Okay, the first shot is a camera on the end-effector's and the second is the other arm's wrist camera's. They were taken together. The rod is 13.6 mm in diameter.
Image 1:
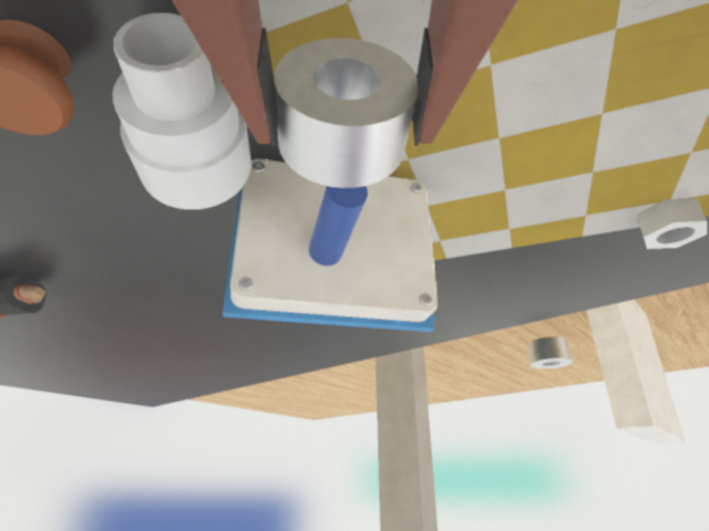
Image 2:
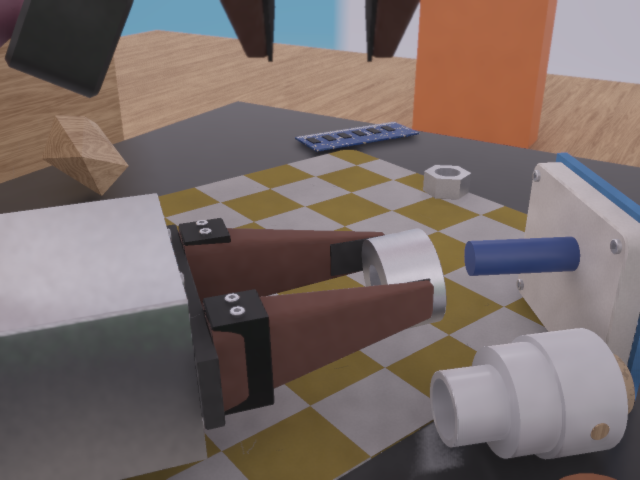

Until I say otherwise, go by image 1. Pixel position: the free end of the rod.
[347, 190]

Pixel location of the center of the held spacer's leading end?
[341, 142]

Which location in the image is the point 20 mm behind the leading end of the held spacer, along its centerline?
[347, 79]

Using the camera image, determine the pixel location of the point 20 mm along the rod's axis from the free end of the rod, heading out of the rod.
[362, 148]

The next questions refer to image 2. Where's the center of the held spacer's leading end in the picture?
[427, 274]

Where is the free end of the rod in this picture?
[469, 258]

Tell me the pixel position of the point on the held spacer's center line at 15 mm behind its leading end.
[389, 283]

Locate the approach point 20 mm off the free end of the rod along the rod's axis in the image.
[418, 260]

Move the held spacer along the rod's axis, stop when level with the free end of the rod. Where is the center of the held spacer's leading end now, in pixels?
[473, 272]

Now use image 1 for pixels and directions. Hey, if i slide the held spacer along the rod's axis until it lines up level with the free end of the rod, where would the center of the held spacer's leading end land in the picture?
[330, 179]

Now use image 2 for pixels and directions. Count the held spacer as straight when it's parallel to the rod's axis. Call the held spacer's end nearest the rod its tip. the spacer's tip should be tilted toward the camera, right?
yes

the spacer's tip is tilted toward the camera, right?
no

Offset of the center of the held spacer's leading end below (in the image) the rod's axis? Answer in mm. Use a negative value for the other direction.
5.4

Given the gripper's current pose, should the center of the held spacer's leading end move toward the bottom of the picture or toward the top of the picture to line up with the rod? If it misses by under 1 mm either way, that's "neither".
Up

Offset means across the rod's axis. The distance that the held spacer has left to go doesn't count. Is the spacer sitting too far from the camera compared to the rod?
No

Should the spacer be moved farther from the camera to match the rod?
Yes

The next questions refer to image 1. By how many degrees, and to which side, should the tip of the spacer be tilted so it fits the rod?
9.2° to the left

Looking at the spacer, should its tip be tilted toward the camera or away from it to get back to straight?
away

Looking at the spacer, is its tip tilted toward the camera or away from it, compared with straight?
toward
